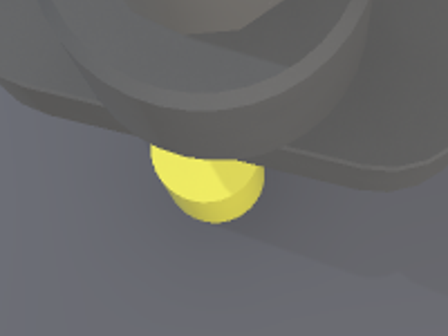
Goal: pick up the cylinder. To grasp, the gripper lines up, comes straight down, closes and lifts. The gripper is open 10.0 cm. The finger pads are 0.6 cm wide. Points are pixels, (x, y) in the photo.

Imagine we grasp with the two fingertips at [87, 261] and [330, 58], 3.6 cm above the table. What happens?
It's held firmly, and lifts cleanly.
